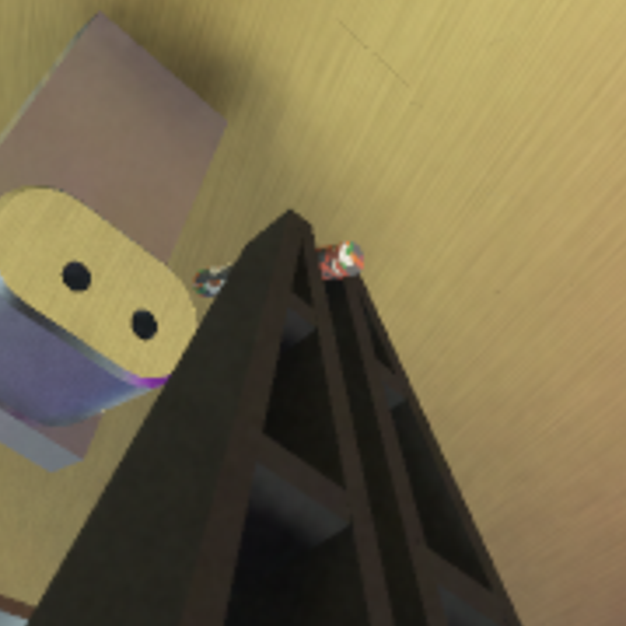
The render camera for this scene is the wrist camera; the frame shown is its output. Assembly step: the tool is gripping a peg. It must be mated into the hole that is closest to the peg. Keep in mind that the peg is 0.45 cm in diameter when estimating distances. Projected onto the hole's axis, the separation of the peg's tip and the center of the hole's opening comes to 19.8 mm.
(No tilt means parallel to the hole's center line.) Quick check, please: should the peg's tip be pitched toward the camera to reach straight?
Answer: Yes
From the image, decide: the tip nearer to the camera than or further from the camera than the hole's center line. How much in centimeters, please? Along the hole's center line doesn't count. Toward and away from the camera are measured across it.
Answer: nearer, 0.10 cm
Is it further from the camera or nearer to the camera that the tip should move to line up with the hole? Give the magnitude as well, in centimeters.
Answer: further, 0.10 cm
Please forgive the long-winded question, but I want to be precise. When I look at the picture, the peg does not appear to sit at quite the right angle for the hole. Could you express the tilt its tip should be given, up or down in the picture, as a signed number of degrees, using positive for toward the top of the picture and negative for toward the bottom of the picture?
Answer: -11°
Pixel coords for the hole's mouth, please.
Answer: (144, 324)
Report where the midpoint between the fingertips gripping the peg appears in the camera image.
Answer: (300, 253)
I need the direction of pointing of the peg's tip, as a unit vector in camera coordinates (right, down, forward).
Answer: [-0.65, 0.25, 0.72]
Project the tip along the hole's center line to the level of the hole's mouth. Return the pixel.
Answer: (136, 319)
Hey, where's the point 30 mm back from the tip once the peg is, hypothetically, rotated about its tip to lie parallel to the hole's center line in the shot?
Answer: (334, 214)
